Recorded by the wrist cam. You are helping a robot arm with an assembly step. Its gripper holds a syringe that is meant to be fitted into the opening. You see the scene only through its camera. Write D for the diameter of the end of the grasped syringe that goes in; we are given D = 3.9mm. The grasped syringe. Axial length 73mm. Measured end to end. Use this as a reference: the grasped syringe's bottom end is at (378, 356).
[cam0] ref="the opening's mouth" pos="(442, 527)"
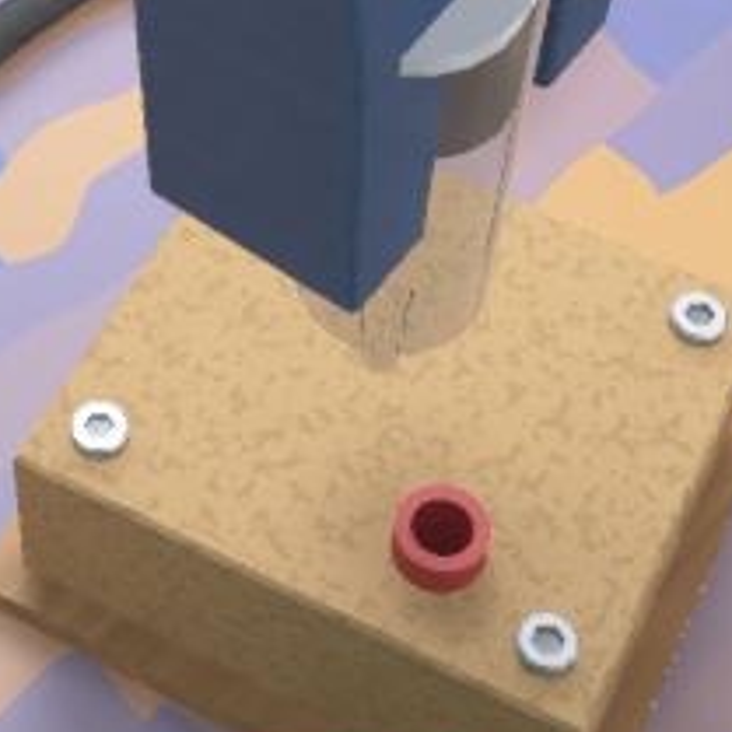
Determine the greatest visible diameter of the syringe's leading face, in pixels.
39 px
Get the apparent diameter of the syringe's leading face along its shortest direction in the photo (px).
33 px
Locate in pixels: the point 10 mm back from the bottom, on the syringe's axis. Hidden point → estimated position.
(387, 290)
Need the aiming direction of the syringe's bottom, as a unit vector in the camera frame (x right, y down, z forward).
[0.00, 0.62, 0.79]
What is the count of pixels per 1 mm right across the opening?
12.3
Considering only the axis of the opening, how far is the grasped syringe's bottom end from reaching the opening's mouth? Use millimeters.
11 mm
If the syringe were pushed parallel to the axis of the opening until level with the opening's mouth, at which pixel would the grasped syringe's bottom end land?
(368, 431)
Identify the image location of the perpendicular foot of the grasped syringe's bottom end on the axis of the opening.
(456, 454)
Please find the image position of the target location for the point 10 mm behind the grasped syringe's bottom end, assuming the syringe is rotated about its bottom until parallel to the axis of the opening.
(387, 285)
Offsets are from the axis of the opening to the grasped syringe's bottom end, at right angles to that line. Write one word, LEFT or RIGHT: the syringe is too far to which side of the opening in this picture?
LEFT
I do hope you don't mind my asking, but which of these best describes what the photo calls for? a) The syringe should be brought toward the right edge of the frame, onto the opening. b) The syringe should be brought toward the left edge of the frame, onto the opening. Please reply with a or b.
a
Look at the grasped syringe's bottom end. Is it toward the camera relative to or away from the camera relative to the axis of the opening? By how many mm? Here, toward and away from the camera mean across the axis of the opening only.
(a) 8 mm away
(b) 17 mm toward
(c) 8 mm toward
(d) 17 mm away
a
